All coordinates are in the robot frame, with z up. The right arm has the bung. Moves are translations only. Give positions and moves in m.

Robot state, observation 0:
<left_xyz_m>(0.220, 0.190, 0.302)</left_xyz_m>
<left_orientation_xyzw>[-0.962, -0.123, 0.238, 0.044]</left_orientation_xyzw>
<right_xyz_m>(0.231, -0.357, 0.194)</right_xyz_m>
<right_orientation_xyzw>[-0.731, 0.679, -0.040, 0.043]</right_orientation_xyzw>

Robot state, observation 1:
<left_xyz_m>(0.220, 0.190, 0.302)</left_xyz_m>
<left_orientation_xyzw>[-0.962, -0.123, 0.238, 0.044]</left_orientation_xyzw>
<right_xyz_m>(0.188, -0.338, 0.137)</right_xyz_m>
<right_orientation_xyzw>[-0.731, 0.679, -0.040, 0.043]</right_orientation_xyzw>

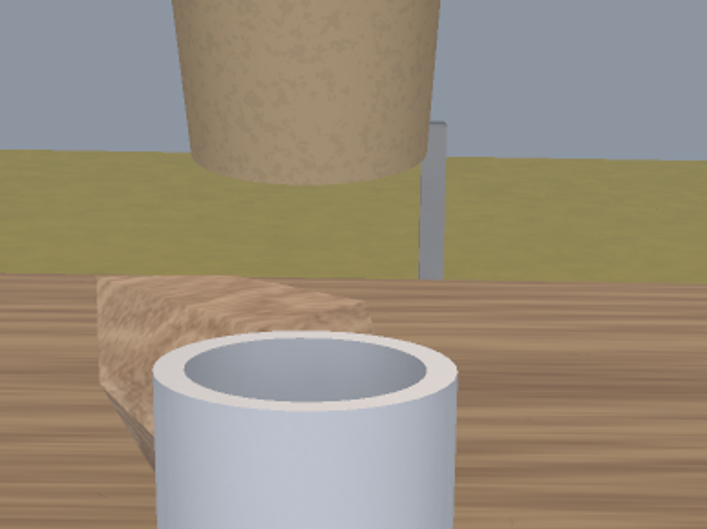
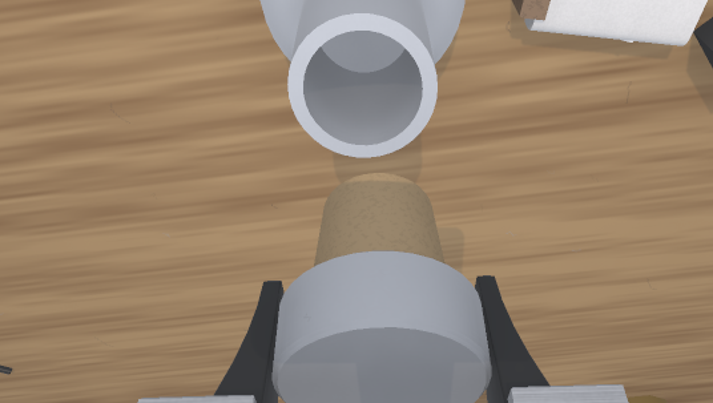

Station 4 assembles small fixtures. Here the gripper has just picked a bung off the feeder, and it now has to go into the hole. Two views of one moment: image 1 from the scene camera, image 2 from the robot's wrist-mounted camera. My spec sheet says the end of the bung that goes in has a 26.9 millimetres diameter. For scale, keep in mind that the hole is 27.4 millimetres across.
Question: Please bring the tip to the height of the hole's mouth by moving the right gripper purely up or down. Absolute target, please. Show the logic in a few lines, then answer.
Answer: Now at (0.188, -0.338, 0.137)
Move by (0.000, 0.000, -0.027)
x: 0.188 + 0.000 = 0.188
y: -0.338 + 0.000 = -0.338
z: 0.137 - 0.027 = 0.110
=> (0.188, -0.338, 0.110)

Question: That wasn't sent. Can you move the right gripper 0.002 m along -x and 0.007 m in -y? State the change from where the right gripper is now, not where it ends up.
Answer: (-0.002, -0.007, 0.000)

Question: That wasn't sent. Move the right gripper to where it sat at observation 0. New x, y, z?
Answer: (0.231, -0.357, 0.194)
